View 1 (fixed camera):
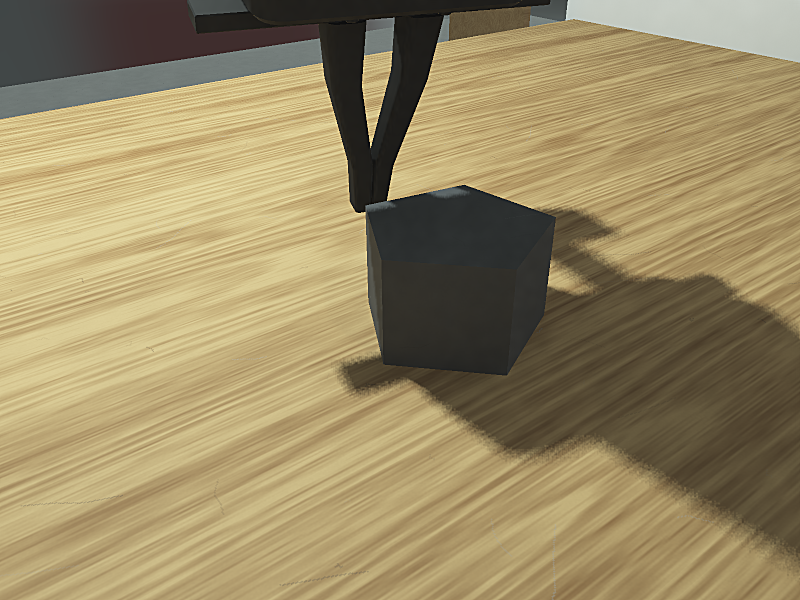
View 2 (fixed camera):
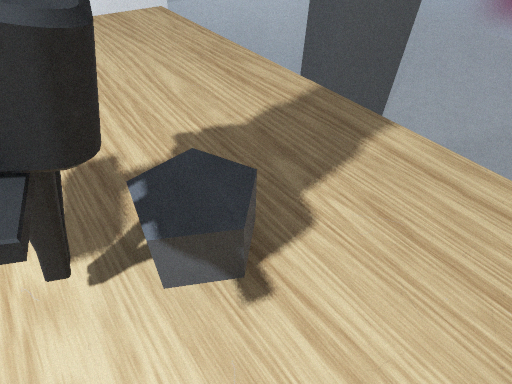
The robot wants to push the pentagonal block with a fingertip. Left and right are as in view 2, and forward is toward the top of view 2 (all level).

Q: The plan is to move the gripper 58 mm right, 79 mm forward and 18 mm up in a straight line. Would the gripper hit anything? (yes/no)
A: yes
